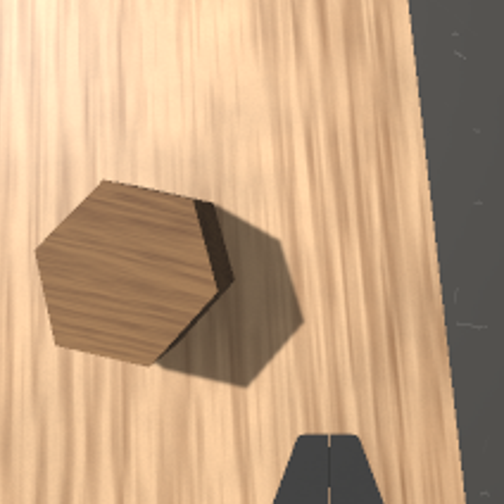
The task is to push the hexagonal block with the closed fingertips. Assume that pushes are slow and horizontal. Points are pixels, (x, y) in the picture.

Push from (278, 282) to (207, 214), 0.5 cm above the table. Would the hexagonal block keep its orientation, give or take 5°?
No.
